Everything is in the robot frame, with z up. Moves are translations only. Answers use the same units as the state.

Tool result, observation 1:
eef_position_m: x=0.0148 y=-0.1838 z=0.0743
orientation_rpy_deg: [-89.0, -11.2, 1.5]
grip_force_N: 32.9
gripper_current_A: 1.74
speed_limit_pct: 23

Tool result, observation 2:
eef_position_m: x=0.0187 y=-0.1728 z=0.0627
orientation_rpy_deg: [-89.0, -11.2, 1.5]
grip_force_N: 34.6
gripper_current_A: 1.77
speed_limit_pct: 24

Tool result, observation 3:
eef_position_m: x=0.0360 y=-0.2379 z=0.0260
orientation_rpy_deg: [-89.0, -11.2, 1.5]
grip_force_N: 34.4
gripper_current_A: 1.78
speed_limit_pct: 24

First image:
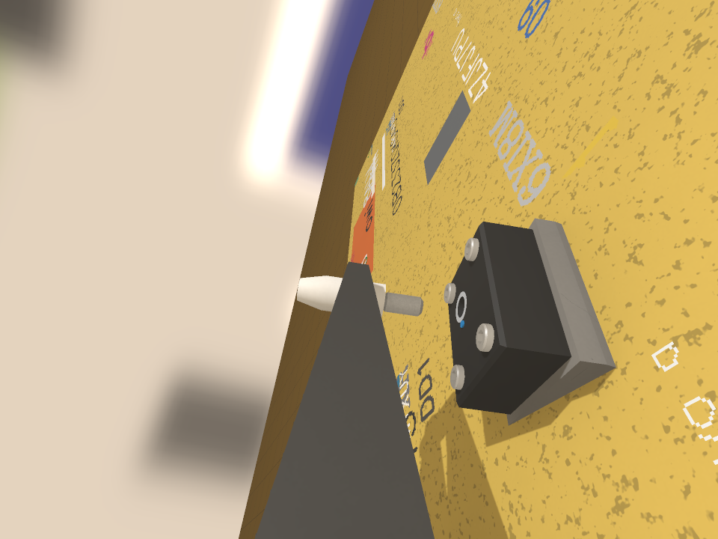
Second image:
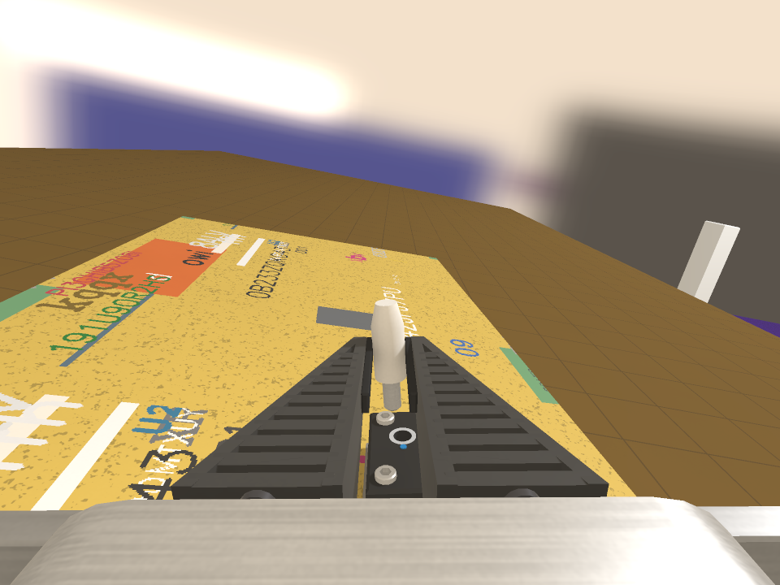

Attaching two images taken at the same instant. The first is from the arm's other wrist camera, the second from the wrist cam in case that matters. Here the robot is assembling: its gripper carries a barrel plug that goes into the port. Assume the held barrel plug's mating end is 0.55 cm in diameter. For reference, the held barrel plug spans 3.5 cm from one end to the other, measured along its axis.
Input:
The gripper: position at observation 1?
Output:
x=0.0148 y=-0.1838 z=0.0743
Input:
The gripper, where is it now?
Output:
x=0.0360 y=-0.2379 z=0.0260
